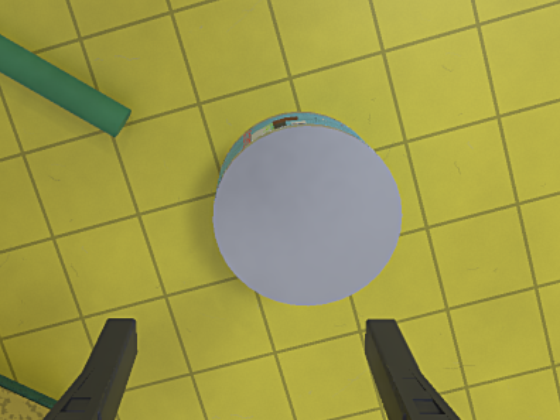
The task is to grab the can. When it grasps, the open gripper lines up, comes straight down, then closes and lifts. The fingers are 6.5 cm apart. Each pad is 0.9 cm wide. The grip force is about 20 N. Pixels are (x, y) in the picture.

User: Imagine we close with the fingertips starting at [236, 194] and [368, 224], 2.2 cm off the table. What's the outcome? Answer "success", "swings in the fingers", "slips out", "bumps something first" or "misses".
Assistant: bumps something first
